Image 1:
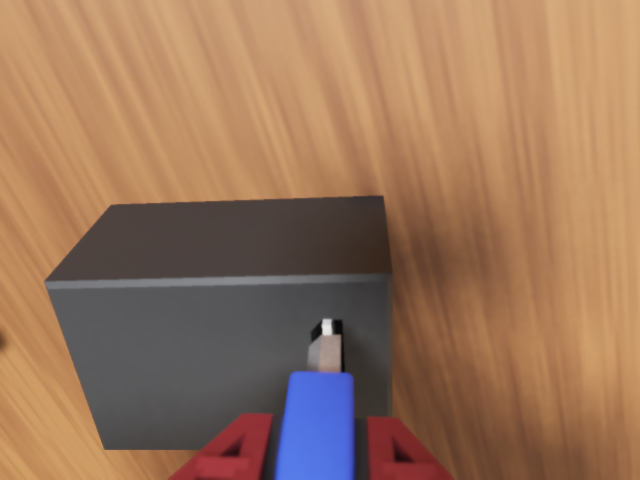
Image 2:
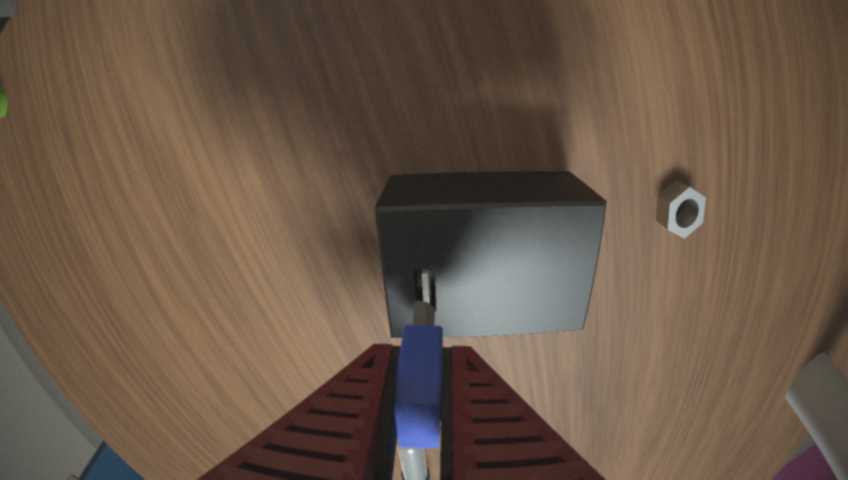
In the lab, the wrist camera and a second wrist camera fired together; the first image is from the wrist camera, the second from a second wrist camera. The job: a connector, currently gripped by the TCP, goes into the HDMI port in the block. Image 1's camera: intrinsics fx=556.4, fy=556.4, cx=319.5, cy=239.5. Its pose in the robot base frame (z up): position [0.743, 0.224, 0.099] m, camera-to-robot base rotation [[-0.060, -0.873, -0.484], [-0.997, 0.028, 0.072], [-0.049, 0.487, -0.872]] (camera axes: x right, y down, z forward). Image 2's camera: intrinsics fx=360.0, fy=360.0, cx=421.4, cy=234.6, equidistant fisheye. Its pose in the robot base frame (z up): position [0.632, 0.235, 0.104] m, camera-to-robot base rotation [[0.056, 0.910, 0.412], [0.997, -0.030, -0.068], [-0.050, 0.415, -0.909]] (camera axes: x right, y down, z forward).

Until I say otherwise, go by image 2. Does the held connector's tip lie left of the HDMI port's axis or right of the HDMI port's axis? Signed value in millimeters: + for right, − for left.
0.4

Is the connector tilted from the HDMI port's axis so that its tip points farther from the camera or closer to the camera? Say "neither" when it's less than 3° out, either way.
neither

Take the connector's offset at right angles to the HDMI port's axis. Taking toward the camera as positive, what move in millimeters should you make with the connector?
3.4 mm

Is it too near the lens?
No

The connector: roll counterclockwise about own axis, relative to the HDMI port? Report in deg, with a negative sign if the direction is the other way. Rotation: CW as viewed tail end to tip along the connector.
-3
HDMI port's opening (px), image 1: (328, 355)
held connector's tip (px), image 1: (325, 372)
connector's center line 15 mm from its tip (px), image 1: (320, 452)
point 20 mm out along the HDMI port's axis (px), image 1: (322, 457)
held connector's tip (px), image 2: (425, 324)
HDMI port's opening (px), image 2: (425, 294)
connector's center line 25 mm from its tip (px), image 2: (419, 410)
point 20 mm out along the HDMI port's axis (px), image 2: (421, 348)
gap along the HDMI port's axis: 7.6 mm
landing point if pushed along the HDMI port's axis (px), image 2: (426, 305)
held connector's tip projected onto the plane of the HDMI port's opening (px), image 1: (327, 339)
